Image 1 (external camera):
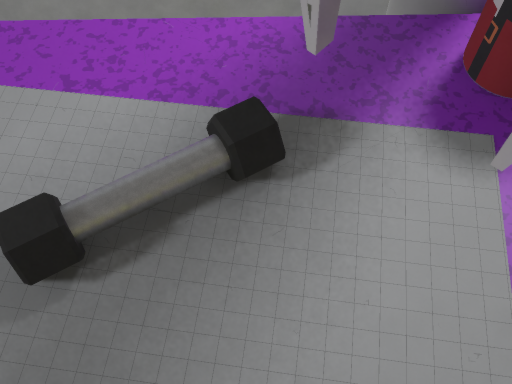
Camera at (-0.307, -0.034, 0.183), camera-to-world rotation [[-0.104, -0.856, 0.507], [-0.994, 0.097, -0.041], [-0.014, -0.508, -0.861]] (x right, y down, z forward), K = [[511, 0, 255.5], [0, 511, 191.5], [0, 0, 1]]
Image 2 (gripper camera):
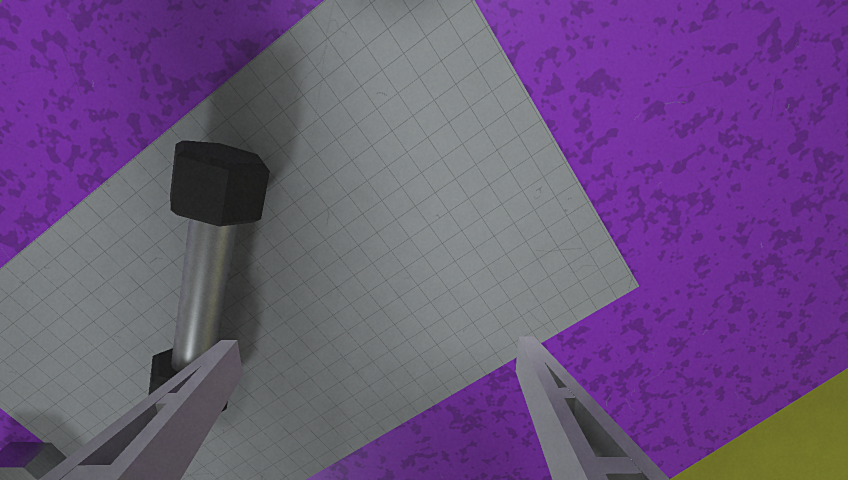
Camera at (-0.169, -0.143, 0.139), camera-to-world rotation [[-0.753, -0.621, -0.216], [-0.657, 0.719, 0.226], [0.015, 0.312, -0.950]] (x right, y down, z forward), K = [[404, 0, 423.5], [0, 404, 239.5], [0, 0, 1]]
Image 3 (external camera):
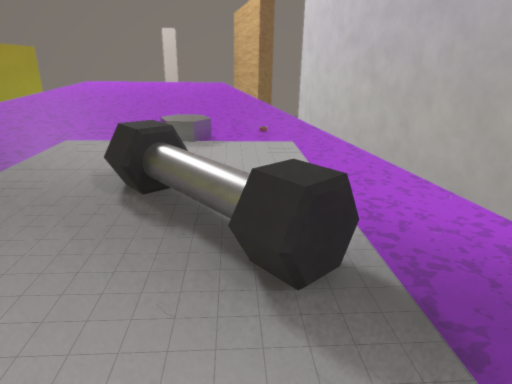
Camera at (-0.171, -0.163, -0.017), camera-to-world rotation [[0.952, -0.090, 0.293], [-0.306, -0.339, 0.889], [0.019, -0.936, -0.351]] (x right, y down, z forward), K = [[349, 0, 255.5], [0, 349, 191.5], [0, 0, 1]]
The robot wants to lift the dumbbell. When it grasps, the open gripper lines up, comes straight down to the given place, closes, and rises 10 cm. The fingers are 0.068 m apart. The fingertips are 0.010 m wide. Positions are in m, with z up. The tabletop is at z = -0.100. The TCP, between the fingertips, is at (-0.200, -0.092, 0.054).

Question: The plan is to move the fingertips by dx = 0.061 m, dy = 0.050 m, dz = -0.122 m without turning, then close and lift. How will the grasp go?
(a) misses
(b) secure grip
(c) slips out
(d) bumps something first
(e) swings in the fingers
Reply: d
